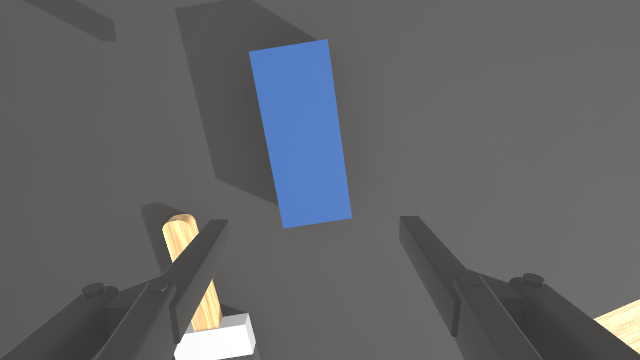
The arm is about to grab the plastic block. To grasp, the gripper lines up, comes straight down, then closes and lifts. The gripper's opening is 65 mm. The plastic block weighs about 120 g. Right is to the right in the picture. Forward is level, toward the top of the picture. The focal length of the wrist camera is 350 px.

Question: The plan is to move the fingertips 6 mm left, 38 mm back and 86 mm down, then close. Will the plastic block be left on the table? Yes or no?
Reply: Yes

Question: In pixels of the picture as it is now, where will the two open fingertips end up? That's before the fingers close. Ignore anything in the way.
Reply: (254, 230) and (354, 228)

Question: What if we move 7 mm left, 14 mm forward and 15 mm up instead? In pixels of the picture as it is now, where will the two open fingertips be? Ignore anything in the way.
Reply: (196, 211) and (392, 207)

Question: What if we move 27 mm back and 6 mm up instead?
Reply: (230, 304) and (398, 300)

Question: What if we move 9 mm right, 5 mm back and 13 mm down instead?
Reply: (257, 230) and (411, 227)

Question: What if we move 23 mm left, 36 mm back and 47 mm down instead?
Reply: (211, 258) and (332, 255)
